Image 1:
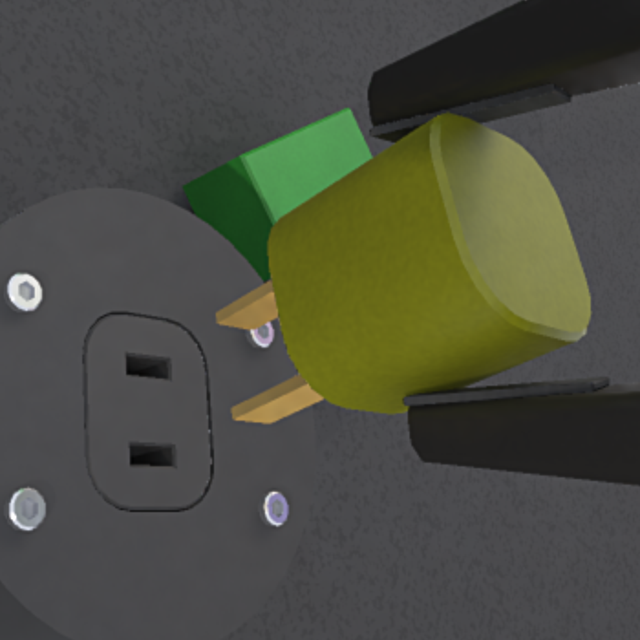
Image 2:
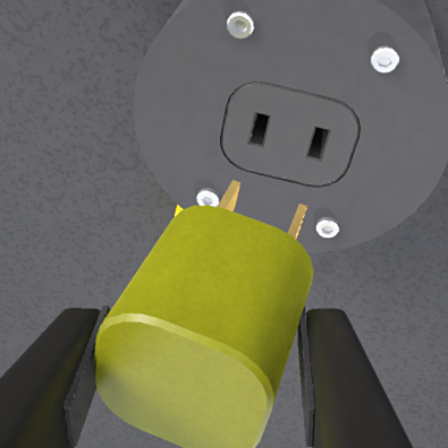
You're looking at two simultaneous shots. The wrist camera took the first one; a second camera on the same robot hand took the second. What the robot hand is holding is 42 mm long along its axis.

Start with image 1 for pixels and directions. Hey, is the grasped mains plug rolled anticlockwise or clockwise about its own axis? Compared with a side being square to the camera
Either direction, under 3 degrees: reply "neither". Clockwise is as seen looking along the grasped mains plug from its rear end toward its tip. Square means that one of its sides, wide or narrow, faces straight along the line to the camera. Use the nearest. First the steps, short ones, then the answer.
Across its tip, its midline runs from (231, 317) to (249, 422)
Square to the camera, that would run from (214, 319) to (266, 419)
So it's rolled about 26° clockwise
Final answer: clockwise
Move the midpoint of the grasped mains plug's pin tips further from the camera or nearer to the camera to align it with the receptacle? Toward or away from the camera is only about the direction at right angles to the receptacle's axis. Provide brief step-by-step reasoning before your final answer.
Image 1: tip at (240, 369), receptacle at (151, 410)
Image 2: tip at (266, 204), receptacle at (288, 137)
Let g be the gap along the axis, d the offset away from image 1's camera, and s the offset downward in image 1
s ≈ -2.0 mm
In image 1 it looks 12.2 mm out along the axis: 0.63 g + 0.77 d + 0.01 s = 12.2
In image 2 it looks 12.9 mm out along the axis: 0.54 g - 0.82 d - 0.2 s = 12.9
Solving: g = 21.1 mm, d = -1.4 mm
Final answer: further
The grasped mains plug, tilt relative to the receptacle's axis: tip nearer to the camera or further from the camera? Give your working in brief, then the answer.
If it were straight, the grasped mains plug would be seen about 45° from end-on
It's seen about 48° from end-on
Its rear end leans 48 - 45 = 3° further from the camera, so its tip points nearer to the camera
Final answer: nearer
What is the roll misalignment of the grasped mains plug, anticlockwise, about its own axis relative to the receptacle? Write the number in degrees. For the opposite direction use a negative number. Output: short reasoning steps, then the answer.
Across its tip, its midline runs from (231, 317) to (249, 422)
Matched to the receptacle, that would run from (231, 317) to (250, 422)
So it's rolled about 1° clockwise
Final answer: -1
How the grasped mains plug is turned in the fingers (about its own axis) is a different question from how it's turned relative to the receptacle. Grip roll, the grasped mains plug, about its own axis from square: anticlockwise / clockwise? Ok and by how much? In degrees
12 degrees clockwise
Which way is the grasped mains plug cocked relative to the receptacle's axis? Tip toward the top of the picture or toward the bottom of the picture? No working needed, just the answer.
down
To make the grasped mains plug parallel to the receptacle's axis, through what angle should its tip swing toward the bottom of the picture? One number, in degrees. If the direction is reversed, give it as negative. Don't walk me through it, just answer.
-8
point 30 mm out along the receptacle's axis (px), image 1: (303, 367)
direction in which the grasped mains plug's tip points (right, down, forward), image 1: [-0.66, 0.39, 0.64]
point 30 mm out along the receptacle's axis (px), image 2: (270, 230)
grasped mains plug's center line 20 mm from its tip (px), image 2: (231, 278)
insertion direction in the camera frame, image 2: [0.13, -0.54, 0.83]
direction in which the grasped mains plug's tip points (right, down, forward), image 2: [0.27, -0.49, 0.82]
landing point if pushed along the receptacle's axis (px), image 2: (279, 143)
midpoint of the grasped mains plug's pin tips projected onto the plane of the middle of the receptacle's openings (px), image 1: (139, 399)
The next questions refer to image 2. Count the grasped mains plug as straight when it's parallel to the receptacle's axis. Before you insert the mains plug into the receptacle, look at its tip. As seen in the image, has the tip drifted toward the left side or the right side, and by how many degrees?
The right side, 8 degrees
